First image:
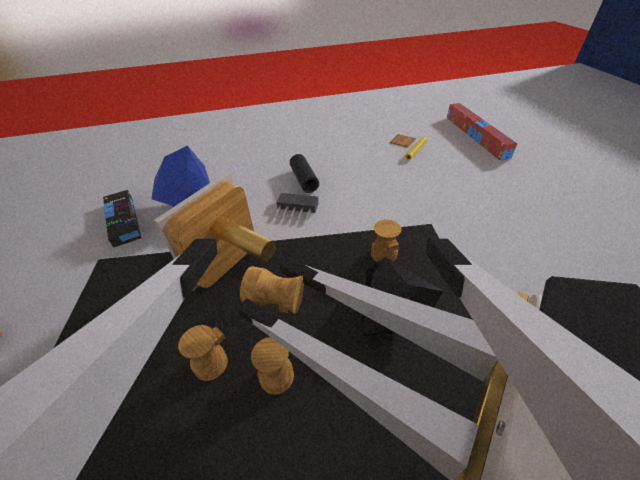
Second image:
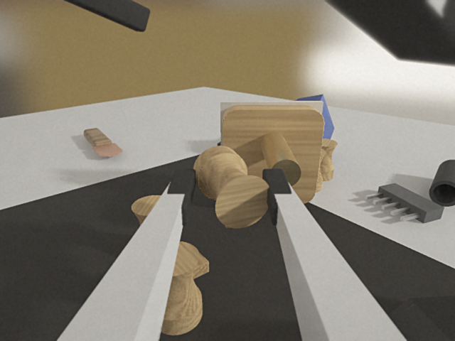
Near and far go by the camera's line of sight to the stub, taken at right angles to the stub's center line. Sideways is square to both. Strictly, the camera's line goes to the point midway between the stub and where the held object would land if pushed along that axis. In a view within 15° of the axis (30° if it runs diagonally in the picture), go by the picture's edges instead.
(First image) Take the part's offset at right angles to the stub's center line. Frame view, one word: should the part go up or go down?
up
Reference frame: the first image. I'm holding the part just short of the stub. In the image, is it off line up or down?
down
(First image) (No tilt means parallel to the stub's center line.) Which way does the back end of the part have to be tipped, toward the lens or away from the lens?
Toward the lens
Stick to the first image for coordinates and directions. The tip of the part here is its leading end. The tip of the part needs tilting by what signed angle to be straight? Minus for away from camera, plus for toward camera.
-12°
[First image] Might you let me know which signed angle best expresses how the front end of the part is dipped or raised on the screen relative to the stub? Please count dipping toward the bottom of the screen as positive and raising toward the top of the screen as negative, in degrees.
+16°
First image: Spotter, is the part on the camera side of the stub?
Yes
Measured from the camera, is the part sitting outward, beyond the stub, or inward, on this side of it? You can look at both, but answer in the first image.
Inward
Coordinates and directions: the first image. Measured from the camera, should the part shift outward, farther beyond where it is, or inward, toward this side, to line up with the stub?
Outward
